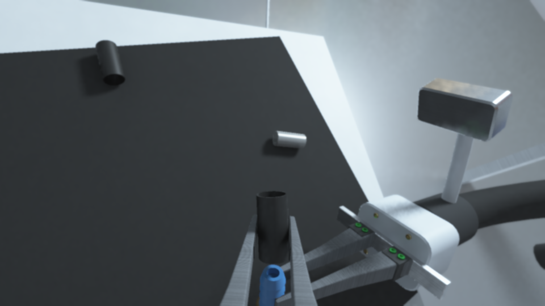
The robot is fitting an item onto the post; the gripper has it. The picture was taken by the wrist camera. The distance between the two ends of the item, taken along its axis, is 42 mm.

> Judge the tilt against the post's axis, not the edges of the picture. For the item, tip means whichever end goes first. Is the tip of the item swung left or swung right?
It's swung right.

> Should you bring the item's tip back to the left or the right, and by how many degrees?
The left, 5°

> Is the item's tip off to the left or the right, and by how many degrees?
The right, 5°

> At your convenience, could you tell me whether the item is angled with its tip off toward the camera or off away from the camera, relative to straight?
Toward

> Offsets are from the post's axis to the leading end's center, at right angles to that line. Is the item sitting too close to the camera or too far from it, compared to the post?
Too far

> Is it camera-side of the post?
No.
